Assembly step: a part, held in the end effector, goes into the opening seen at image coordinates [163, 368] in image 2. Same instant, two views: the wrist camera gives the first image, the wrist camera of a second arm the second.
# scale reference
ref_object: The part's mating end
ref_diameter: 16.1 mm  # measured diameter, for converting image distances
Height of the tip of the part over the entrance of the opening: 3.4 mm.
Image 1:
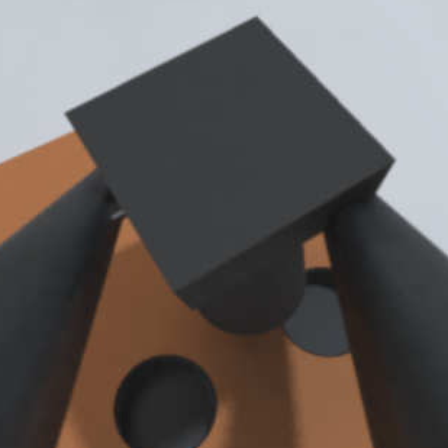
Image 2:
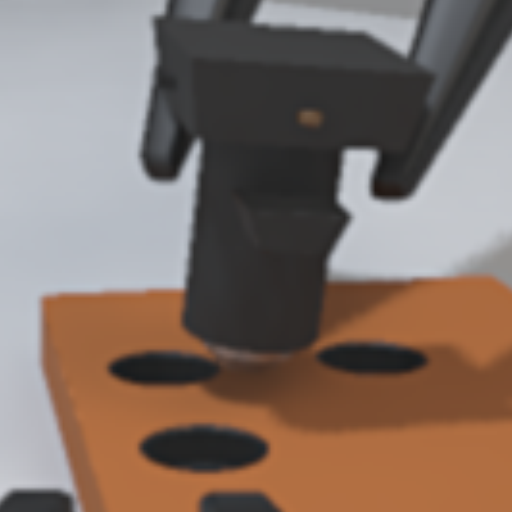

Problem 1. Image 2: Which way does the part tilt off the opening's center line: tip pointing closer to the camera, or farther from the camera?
farther
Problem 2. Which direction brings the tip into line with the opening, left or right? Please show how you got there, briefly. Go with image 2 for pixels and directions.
Tip at (245, 363), opening at (163, 368)
Gap along the axis ≈ 3.4 mm
Pushed straight in, it lands at (244, 382)
Its miss has a component of 81.0 px right
Scale that way ≈ 5.92 px/mm
Offset = 81.0 / 5.92 = 13.7 mm
Answer: left
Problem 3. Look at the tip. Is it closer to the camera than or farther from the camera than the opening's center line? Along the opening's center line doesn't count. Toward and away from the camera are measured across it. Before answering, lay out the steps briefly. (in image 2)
Image 2: tip at (245, 363), opening at (163, 368)
Image 1: tip at (250, 293), opening at (324, 310)
Let g be the gap along the axis, d the offset away from image 2's camera, and s the offset to the right in image 2
s ≈ 13.7 mm
In image 2 it looks 0.8 mm out along the axis: 0.95 g + 0.32 d - 0.01 s = 0.8
In image 1 it looks -0.8 mm out along the axis: 0.43 g - 0.73 d - 0.54 s = -0.8
Solving: g = 3.4 mm, d = -7.1 mm
Answer: closer
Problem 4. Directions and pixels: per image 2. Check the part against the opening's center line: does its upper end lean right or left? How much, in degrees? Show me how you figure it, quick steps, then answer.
Tip at (245, 363)
50 mm back along its center line: (283, 64)
If it were straight, that would be at (251, 60)
The difference has a component of 31.9 px right
At about 6.45 px/mm, that's 31.9 / 6.45 = 4.9 mm
Its upper end leans asin(4.9 / 50) = 6° that way, so its tip points left
Answer: 6 degrees right
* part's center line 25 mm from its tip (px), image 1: (238, 231)
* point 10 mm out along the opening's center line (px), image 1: (329, 287)
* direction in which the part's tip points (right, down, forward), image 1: [0.11, 0.65, 0.75]
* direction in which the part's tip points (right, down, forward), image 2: [-0.09, 0.93, 0.35]
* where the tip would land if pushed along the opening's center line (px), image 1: (249, 301)
